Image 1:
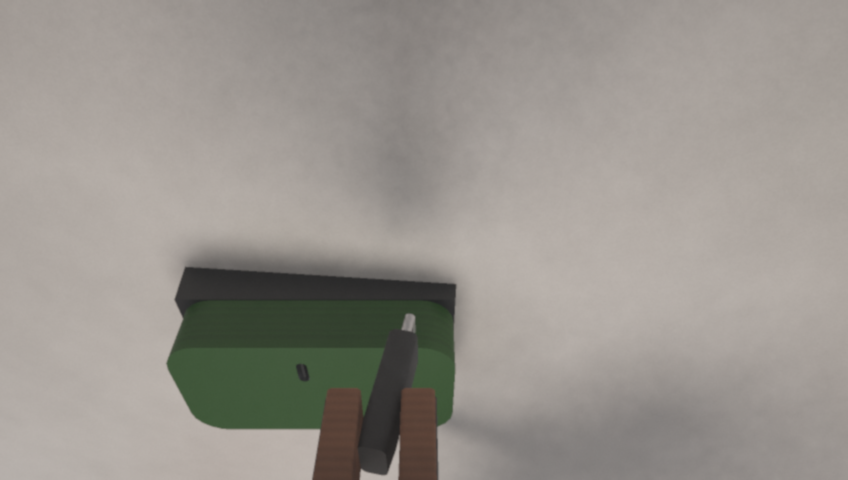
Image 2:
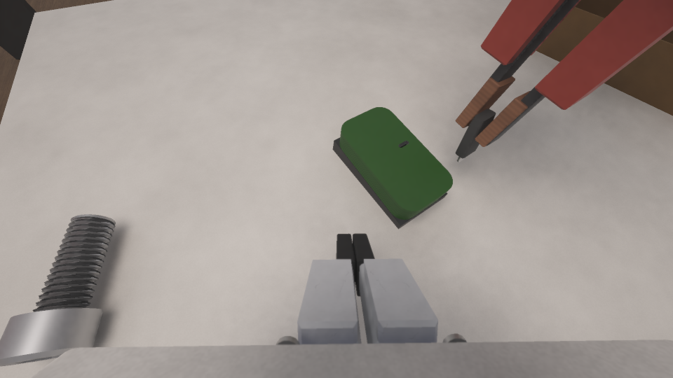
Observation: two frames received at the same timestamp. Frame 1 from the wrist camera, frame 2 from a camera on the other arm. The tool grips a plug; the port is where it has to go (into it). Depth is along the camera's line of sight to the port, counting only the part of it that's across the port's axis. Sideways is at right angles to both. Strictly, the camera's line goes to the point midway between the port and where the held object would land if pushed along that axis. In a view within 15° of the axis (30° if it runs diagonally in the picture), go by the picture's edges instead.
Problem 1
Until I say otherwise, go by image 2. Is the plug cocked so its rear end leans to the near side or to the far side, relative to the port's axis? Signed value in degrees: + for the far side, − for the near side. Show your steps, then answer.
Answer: If it were straight, the plug would be seen about 45° from end-on
It's seen about 47° from end-on
Its rear end leans 47 - 45 = 2° to the far side, so its tip points to the near side
=> 2

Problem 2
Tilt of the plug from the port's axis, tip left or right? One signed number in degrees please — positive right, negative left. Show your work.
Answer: Tip at (461, 159)
30 mm back along its center line: (480, 124)
If it were straight, that would be at (489, 130)
The difference has a component of 10.7 px left
At about 1.84 px/mm, that's 10.7 / 1.84 = 5.8 mm
Its rear end leans asin(5.8 / 30) = 11° that way, so its tip points right
=> 11
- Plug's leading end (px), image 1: (410, 323)
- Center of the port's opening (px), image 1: (302, 372)
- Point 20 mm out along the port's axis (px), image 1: (291, 438)
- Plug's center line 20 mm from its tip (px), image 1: (391, 392)
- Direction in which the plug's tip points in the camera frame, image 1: [0.20, -0.69, 0.70]
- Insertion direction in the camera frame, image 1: [0.00, -0.69, 0.72]
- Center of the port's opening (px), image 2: (403, 144)
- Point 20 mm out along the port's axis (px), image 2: (413, 124)
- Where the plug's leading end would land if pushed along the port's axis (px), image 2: (459, 160)
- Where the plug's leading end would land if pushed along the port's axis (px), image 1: (410, 316)

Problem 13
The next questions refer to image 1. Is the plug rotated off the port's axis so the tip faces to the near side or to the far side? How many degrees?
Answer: 3° to the near side
